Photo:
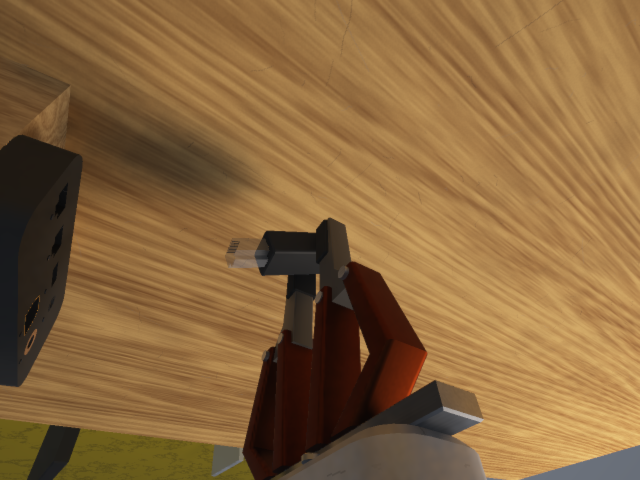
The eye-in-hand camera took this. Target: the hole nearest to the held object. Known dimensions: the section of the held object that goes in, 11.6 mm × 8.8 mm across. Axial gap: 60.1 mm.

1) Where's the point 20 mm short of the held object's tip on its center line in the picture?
(273, 253)
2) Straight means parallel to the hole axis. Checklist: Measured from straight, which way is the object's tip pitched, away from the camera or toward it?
The tip is pitched 9.6° toward the camera.
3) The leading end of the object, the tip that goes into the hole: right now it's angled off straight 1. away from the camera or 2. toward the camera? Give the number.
2
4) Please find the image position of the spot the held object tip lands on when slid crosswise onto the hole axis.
(230, 250)
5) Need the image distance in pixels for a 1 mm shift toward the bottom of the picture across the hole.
2.9
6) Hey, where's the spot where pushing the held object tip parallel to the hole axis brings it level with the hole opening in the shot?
(60, 203)
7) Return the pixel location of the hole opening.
(62, 200)
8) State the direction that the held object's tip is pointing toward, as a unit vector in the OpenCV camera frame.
[-0.83, -0.02, -0.55]
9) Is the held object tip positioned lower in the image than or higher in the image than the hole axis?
lower
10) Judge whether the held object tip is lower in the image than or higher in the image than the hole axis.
lower
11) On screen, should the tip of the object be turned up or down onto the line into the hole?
up
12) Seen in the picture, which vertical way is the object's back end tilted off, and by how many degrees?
Up, 15.5°
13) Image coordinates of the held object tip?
(230, 253)
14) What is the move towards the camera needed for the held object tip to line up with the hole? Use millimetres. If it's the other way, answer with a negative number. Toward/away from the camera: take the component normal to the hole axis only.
-1
